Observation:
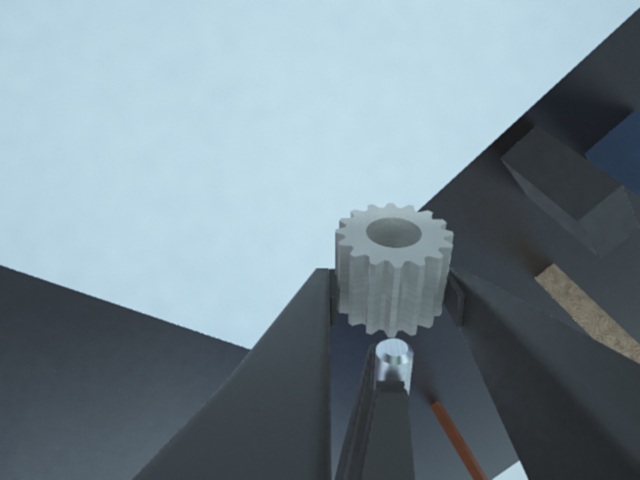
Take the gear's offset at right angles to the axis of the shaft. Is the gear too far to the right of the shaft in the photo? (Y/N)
N
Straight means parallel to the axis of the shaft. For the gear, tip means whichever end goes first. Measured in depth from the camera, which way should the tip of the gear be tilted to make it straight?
Toward the camera
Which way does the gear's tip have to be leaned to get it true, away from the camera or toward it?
Toward
